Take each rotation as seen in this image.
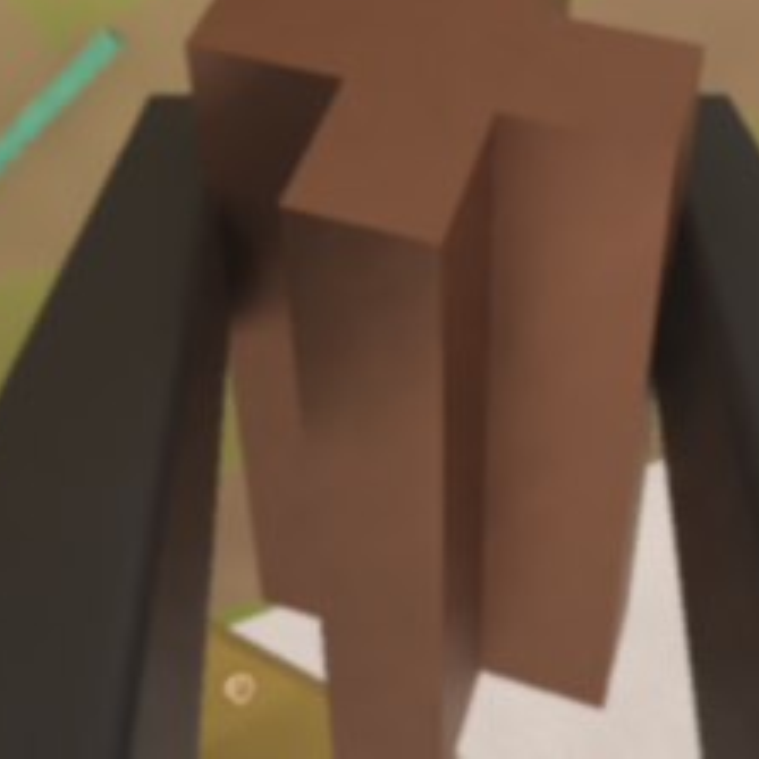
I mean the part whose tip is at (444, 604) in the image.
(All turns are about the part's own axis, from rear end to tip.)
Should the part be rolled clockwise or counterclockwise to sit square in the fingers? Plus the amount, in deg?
counterclockwise, 19 degrees
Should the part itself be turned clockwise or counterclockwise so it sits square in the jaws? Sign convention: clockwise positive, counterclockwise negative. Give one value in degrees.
-19
